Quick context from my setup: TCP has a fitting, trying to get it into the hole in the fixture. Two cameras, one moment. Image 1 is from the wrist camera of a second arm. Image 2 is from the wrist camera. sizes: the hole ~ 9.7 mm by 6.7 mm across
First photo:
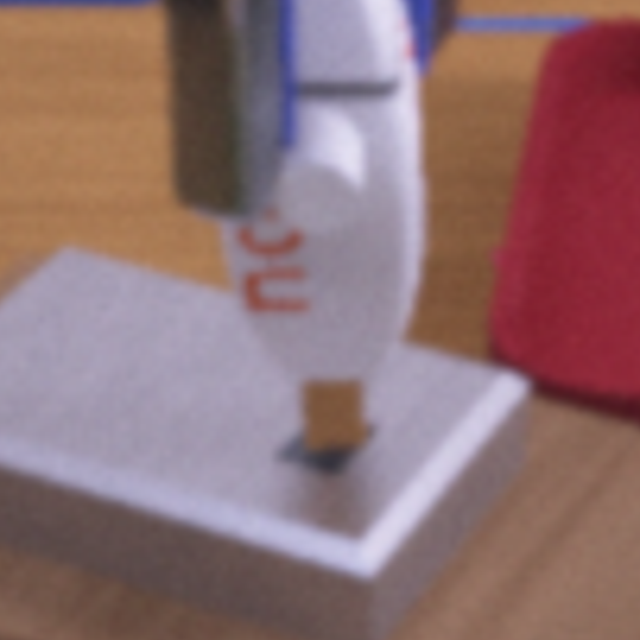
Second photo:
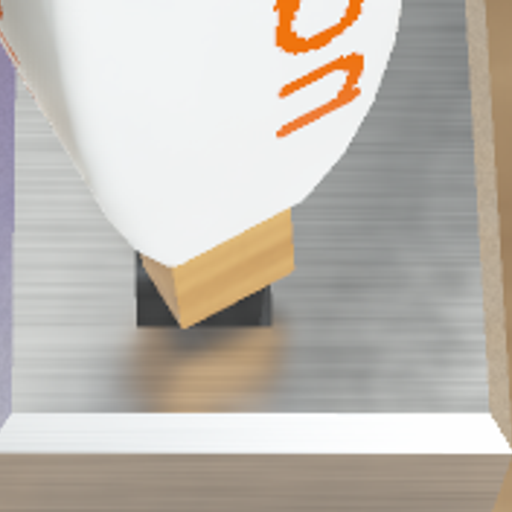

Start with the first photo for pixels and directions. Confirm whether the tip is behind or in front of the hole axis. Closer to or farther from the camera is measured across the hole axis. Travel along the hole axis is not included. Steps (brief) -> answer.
The first photo: tip at x=335, y=419, hole at x=327, y=442
The second photo: tip at x=218, y=271, hole at x=203, y=286
Let g be the gap along the axis, d the offset away from the first photo's camera, and s the offset to the right in the first photo
s ≈ 0.8 mm
In the first photo it looks 2.3 mm out along the axis: 0.83 g + 0.56 d = 2.3
In the second photo it looks 1.0 mm across the axis (right is positive): 0.85 d + 0.52 s = 1.0
Solving: g = 2.3 mm, d = 0.7 mm
=> behind
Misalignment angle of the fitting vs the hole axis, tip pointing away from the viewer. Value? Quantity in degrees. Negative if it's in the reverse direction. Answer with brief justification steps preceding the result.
Tip at x=335, y=419
30 mm back along its center line: x=320, y=164
If it were straight, that would be at x=336, y=141
The difference has a component of 20.3 px toward the viewer
At about 5.4 px/mm, that's 20.3 / 5.4 = 3.8 mm
Its top leans asin(3.8 / 30) = 7° that way, so its tip points away from the viewer
=> 7
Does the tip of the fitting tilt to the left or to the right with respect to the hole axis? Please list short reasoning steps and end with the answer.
Tip at x=335, y=419
30 mm back along its center line: x=320, y=164
If it were straight, that would be at x=336, y=141
The difference has a component of 15.7 px to the left
At about 11.18 px/mm, that's 15.7 / 11.18 = 1.4 mm
Its top leans asin(1.4 / 30) = 3° that way, so its tip points to the right
=> right
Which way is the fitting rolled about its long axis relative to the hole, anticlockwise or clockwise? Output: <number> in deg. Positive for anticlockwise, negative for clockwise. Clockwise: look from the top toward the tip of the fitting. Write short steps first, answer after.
Across its tip, its midline runs from x=305, y=419 to x=364, y=418
Matched to the hole, that would run from x=309, y=411 to x=361, y=427
So it's rolled about 27° anticlockwise
=> 27
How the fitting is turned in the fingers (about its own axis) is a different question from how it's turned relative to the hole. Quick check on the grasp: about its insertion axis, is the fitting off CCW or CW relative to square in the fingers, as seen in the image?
CCW
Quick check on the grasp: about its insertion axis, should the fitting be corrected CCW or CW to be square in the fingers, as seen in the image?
CW
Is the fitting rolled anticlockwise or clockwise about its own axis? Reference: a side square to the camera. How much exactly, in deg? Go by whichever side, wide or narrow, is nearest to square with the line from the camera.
Can't tell exactly from this view: probably between 9 degrees clockwise and 20 degrees anticlockwise. A closer look or another angle would help.
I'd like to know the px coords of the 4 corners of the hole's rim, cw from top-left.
x=318, y=409, x=379, y=427, x=336, y=476, x=273, y=457
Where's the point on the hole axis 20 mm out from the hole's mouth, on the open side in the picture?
x=327, y=263
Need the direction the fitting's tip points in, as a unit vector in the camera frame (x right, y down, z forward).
[-0.05, 0.67, 0.74]
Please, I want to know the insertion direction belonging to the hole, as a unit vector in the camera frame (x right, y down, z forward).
[-0.09, 0.76, 0.65]
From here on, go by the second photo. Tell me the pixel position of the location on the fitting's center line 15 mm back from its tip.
x=201, y=126
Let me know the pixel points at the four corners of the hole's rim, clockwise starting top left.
x=135, y=245, x=270, y=246, x=272, y=327, x=136, y=327
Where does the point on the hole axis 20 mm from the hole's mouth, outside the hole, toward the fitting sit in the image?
x=219, y=86
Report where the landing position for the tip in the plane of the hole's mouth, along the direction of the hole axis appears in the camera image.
x=217, y=291
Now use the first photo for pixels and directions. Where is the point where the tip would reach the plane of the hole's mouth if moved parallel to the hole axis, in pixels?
x=335, y=438
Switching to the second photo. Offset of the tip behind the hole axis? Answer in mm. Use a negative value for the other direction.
-0.3
